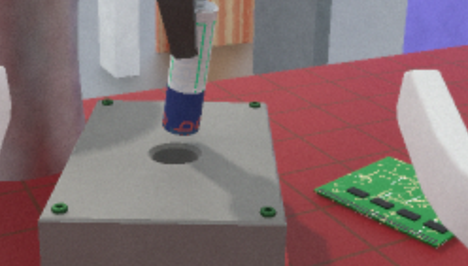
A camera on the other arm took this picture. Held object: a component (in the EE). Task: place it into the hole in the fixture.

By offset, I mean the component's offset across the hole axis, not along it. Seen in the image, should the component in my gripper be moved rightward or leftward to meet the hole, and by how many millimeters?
Leftward, 2.1 mm

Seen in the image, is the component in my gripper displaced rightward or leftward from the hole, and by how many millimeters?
Rightward, 2.1 mm

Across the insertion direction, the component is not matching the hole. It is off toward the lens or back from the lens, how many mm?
Back from the lens, 10.1 mm.

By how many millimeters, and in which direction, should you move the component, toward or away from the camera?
10.1 mm toward the camera

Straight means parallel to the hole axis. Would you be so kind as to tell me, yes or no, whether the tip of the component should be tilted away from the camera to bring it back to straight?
No

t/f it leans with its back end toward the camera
true

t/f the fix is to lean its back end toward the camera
false

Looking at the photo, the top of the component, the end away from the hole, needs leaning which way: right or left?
left
